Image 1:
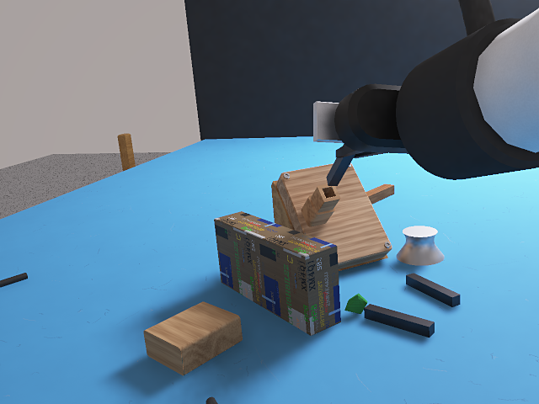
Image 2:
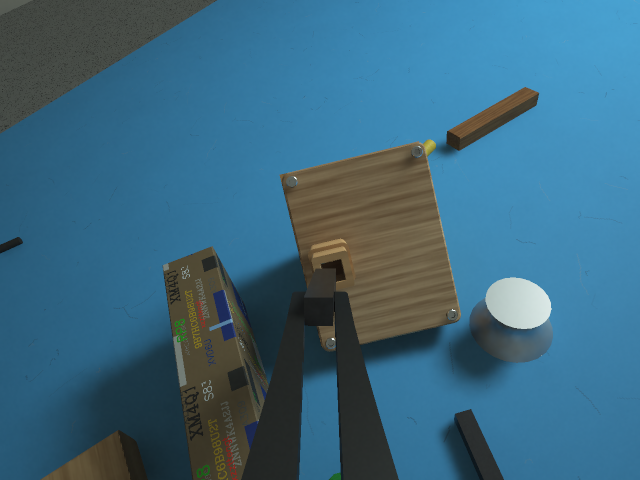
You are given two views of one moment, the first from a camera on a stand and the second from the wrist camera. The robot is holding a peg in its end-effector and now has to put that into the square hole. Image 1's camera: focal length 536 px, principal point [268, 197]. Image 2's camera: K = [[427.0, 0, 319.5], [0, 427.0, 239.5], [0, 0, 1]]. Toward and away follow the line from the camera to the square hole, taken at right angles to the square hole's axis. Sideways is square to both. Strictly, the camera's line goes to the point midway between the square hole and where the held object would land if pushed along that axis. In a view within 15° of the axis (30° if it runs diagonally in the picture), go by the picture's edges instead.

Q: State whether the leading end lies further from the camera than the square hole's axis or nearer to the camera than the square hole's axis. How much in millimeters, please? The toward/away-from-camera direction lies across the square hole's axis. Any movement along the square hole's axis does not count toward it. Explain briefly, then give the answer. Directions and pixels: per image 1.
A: Leading end at [331, 181], square hole at [329, 192]
Gap along the axis ≈ 17.5 mm
Pushed straight in, it lands at [325, 192]
Its miss has a component of 1.9 px nearer to the camera
Scale that way ≈ 0.91 px/mm
Offset = 1.9 / 0.91 = 2.1 mm
Answer: 2.1 mm nearer

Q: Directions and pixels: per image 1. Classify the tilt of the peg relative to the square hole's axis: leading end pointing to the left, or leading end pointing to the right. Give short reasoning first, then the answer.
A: Leading end at [331, 181]
30 mm back along its center line: [342, 161]
If it were straight, that would be at [344, 161]
The difference has a component of 1.4 px to the left
At about 1.26 px/mm, that's 1.4 / 1.26 = 1.1 mm
Its tail end leans asin(1.1 / 30) = 2° that way, so its leading end points to the right
Answer: Right

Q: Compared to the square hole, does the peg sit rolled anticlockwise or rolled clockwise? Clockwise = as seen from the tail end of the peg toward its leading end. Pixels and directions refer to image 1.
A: Clockwise

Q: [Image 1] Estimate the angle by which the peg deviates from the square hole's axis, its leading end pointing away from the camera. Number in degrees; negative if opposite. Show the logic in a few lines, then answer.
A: If it were straight, the peg would be seen about 39° from end-on
It's seen about 36° from end-on
Its tail end leans 39 - 36 = 3° nearer to the camera, so its leading end points further from the camera
Answer: 3

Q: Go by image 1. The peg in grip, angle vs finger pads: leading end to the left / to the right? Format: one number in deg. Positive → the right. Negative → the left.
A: 3
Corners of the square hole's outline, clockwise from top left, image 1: [322, 188], [331, 186], [335, 196], [326, 198]
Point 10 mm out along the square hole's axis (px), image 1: [332, 186]
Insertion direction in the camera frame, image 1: [-0.24, 0.51, 0.83]
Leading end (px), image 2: [325, 278]
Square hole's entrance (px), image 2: [333, 272]
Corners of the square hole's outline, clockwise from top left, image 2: [320, 264], [340, 259], [345, 279], [325, 284]
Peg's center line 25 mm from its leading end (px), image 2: [322, 291]
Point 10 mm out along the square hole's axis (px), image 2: [333, 275]
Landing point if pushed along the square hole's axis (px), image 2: [325, 271]

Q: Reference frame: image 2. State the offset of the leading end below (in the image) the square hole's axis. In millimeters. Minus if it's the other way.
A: -0.1

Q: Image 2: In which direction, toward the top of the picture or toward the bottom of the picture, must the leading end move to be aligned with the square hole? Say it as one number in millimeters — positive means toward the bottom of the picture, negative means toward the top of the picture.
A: 0.1
